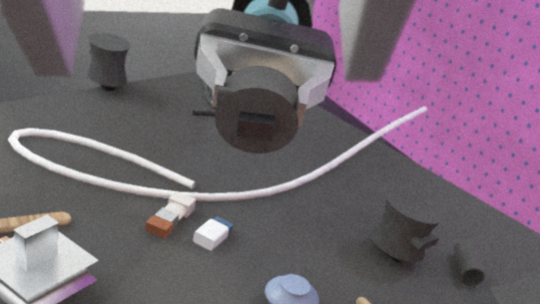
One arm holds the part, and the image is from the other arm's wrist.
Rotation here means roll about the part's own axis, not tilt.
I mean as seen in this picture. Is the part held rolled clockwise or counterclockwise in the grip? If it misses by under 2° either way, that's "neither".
Counterclockwise
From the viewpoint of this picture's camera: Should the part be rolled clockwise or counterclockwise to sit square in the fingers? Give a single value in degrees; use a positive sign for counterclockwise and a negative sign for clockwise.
-6
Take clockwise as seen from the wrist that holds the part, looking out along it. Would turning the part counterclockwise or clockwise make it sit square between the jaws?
Counterclockwise
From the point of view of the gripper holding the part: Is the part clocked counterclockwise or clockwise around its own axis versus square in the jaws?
Clockwise
